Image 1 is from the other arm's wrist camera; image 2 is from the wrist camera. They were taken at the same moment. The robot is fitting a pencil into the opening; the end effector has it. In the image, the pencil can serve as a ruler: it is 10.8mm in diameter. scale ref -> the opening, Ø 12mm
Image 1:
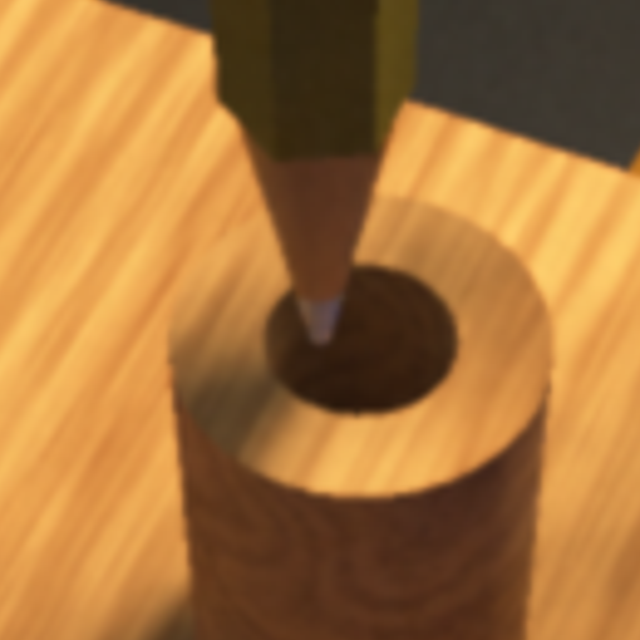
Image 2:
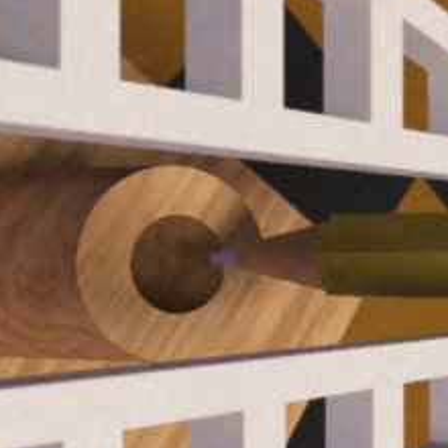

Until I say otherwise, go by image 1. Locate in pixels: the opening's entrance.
x=361, y=339
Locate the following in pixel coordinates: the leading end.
x=319, y=336
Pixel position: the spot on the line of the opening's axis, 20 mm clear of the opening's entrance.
x=361, y=96
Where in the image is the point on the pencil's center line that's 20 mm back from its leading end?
x=315, y=90
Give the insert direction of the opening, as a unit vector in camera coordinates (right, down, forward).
[-0.02, 0.46, 0.89]
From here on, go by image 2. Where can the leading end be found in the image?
x=213, y=256
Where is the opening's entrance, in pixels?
x=180, y=264
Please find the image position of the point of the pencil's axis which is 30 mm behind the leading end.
x=421, y=256
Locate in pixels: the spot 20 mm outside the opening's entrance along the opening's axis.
x=317, y=264
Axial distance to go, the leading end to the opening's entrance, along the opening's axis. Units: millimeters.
2 mm
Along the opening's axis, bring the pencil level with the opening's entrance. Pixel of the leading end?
x=201, y=256
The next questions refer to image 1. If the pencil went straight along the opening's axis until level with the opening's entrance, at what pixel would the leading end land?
x=320, y=357
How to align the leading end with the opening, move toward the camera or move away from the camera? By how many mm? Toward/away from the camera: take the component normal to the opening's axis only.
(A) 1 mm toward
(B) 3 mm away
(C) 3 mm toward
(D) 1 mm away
D
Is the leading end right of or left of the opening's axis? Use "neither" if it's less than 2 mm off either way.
Left
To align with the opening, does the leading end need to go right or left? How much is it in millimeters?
Right, 2 mm
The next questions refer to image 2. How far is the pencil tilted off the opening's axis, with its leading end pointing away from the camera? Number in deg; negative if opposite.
0
